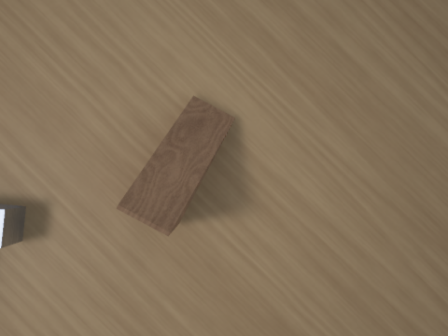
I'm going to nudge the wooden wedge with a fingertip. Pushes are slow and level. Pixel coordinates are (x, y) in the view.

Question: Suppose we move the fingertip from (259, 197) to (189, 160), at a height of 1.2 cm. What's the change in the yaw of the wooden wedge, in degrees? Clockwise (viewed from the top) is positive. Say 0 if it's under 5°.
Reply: -30
